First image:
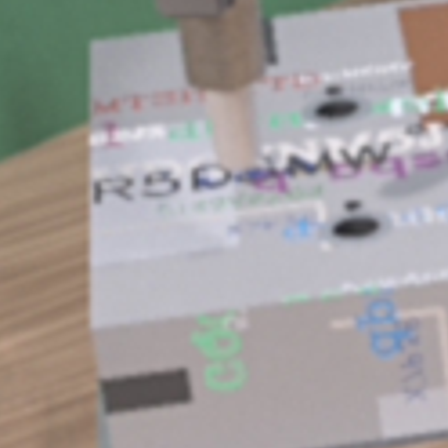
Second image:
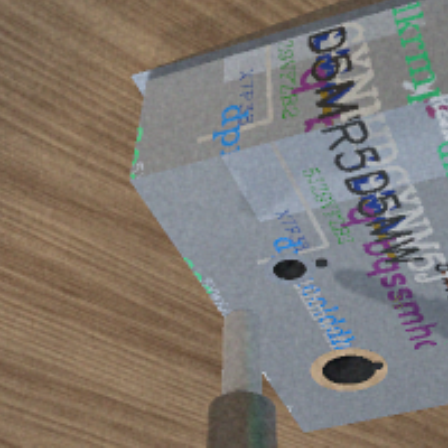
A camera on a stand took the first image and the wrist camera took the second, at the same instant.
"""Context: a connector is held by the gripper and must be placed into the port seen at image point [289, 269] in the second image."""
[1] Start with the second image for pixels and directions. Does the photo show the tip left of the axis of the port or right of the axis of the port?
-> Left
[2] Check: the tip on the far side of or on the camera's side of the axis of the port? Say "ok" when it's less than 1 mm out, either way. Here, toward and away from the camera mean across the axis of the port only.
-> Camera's side
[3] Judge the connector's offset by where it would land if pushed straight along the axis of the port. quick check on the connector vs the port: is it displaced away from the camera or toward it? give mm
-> toward the camera, 10.0 mm
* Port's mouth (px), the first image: (356, 228)
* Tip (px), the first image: (239, 164)
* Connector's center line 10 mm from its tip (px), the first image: (227, 82)
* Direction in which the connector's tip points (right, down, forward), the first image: [0.07, 0.88, 0.47]
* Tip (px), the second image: (242, 315)
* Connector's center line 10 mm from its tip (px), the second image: (242, 400)
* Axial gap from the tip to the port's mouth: 11.8 mm
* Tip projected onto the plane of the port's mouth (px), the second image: (242, 233)
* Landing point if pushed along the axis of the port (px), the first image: (253, 257)
